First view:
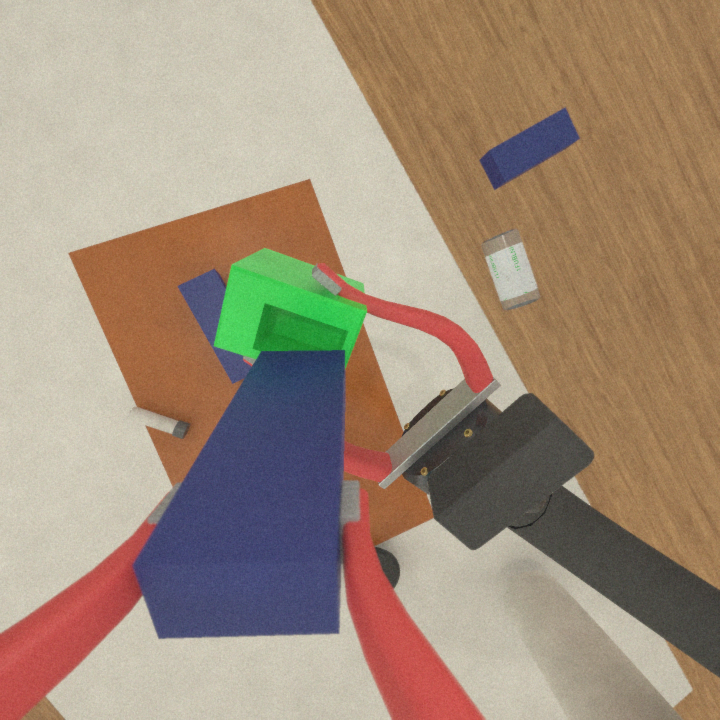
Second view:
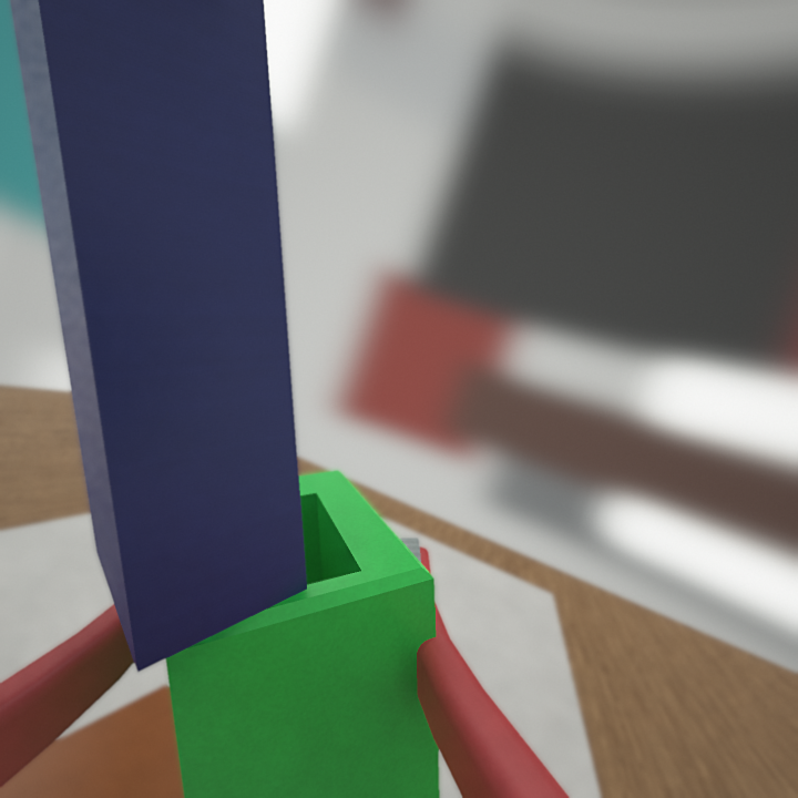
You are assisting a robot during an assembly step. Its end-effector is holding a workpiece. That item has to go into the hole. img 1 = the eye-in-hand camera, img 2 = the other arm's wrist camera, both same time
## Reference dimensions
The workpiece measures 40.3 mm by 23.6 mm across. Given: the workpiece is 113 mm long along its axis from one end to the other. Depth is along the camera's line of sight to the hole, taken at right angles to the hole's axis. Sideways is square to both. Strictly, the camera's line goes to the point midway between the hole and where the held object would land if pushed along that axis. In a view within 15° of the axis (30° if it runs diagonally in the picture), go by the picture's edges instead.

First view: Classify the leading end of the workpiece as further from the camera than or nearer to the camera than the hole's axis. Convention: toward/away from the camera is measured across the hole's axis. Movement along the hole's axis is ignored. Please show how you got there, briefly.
The first view: tip at (304, 372), hole at (300, 340)
The second view: tip at (191, 568), hole at (278, 535)
Let g be the gap along the axis, d the offset away from the first view's camera, and s the offset to the right in the first view
s ≈ 6.9 mm
In the first view it looks 14.2 mm out along the axis: 0.37 g + 0.93 d - 0.05 s = 14.2
In the second view it looks -3.1 mm out along the axis: 0.9 g - 0.03 d - 0.43 s = -3.1
Solving: g = 0.4 mm, d = 15.5 mm
So: Further

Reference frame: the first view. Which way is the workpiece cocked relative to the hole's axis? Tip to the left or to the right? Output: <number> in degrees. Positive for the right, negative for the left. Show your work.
Tip at (304, 372)
50 mm back along its center line: (288, 430)
If it were straight, that would be at (288, 430)
The difference has a component of 1.0 px to the right
At about 2.73 px/mm, that's 1.0 / 2.73 = 0.4 mm
Its rear end leans asin(0.4 / 50) = 0° that way
So: 0

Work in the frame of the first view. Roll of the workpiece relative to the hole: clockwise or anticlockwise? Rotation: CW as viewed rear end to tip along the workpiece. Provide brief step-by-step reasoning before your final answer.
Across its tip, its midline runs from (263, 373) to (345, 372)
Matched to the hole, that would run from (264, 360) to (343, 384)
So it's rolled about 20° anticlockwise
So: Anticlockwise

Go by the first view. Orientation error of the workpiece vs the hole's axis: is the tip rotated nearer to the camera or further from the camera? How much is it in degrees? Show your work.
Tip at (304, 372)
50 mm back along its center line: (288, 430)
If it were straight, that would be at (288, 430)
The difference has a component of 0.1 px nearer to the camera
At about 2.27 px/mm, that's 0.1 / 2.27 = 0.0 mm
Its rear end leans asin(0.0 / 50) = 0° that way
So: 0°

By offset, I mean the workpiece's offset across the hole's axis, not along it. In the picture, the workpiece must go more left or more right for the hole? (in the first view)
More left

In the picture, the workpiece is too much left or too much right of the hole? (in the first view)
Too much right
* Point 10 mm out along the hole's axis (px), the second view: (274, 489)
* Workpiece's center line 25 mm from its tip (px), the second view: (175, 432)
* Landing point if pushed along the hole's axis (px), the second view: (191, 570)
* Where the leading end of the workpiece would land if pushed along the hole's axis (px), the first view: (304, 372)
